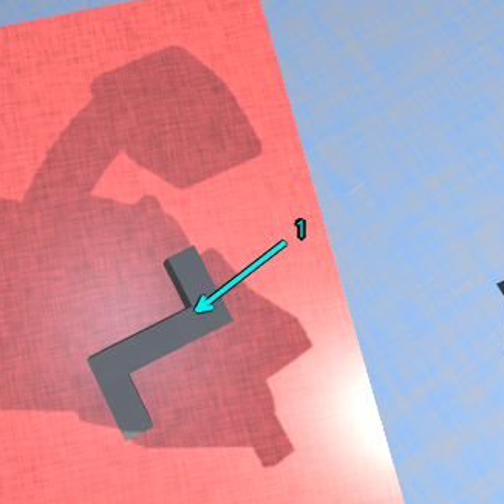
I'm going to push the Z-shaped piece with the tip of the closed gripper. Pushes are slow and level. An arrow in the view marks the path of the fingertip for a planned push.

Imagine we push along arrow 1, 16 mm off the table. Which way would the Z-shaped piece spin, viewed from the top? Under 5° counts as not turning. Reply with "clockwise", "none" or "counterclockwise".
none
